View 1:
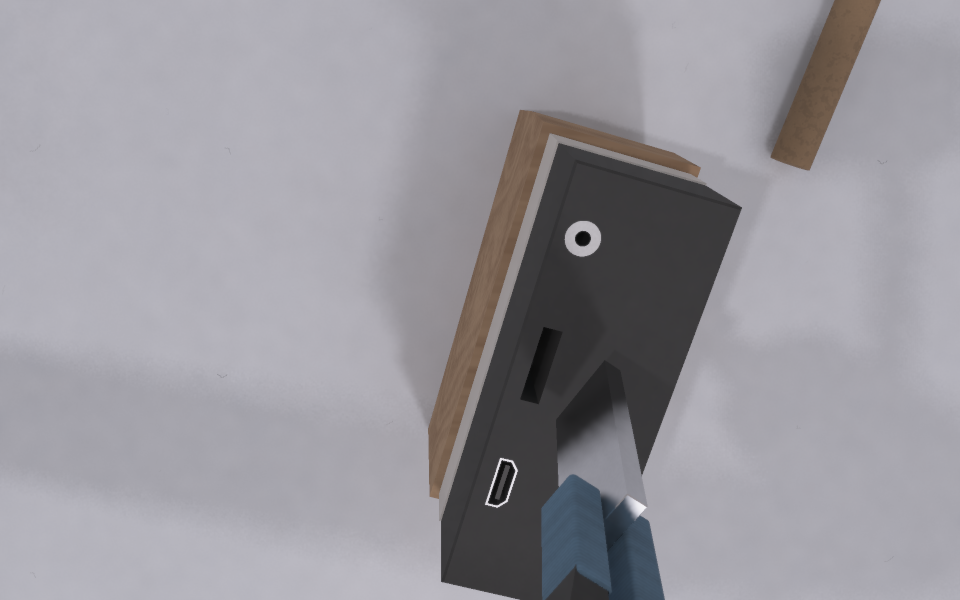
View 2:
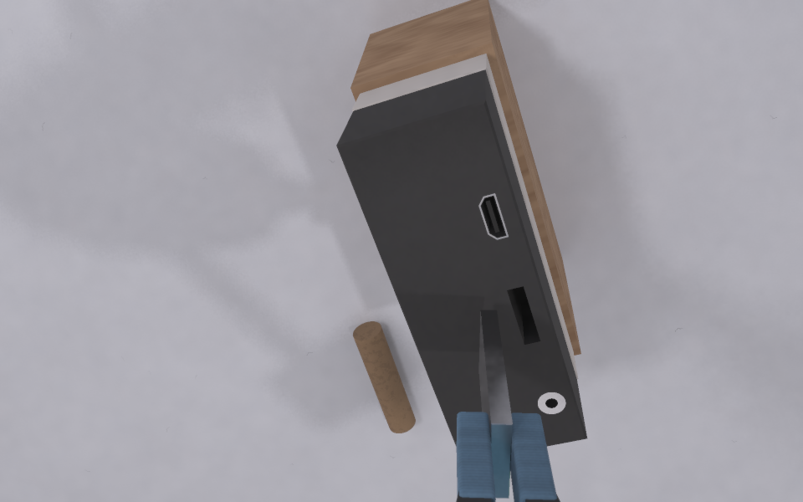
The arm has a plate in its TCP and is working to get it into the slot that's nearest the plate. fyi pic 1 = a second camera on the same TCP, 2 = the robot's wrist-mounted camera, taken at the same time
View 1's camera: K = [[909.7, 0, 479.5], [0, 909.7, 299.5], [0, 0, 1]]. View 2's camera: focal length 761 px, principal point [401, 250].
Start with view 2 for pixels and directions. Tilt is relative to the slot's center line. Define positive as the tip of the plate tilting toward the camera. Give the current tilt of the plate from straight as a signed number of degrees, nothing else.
-6.5

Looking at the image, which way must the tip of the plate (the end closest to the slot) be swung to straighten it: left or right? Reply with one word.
right

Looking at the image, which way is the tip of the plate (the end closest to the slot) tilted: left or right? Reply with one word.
left

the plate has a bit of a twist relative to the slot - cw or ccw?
cw

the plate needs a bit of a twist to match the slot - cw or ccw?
ccw

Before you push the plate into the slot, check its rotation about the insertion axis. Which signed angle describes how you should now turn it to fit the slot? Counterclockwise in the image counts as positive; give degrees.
+18.0°

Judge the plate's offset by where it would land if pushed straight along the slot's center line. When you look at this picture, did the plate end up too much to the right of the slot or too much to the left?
left

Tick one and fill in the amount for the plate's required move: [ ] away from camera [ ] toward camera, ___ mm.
Toward camera, 1.8 mm

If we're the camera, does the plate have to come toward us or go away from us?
toward us

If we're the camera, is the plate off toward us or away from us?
away from us
